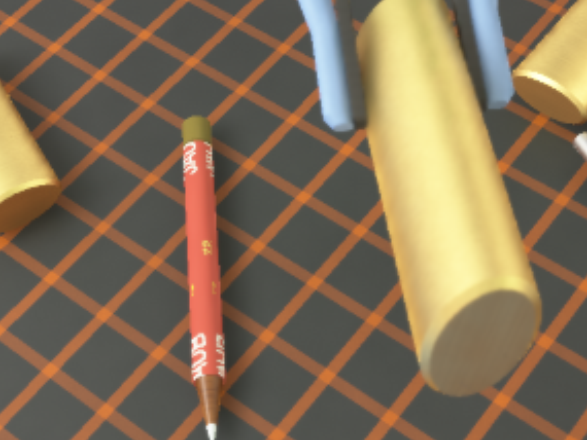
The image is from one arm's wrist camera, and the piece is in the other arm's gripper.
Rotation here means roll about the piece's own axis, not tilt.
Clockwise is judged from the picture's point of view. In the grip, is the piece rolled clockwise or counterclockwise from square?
clockwise
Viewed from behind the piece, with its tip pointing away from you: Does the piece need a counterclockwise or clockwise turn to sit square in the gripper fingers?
clockwise
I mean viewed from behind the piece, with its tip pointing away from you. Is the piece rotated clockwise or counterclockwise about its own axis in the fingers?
counterclockwise
